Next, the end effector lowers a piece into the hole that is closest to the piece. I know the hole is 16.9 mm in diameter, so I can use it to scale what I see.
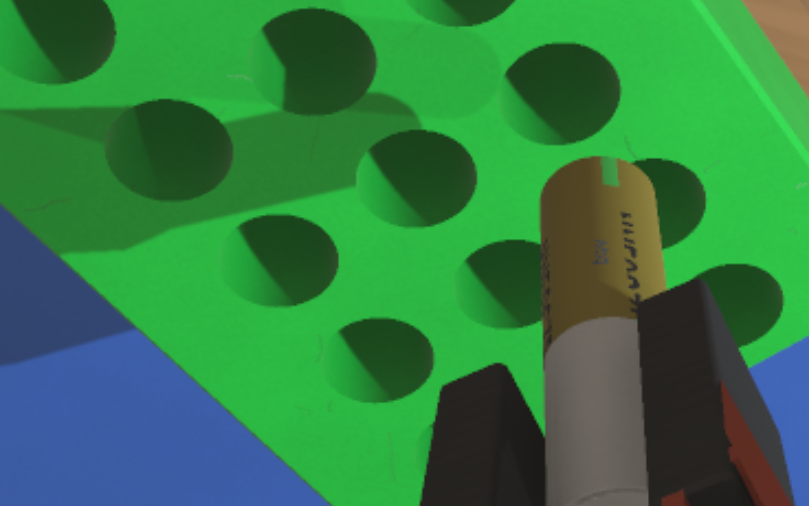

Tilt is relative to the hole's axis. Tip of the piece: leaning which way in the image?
Right
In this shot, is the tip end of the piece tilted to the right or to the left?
It's tilted to the right.
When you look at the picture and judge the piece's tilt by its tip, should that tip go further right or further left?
The tip should go further left.
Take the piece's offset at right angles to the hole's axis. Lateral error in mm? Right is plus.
2.4 mm
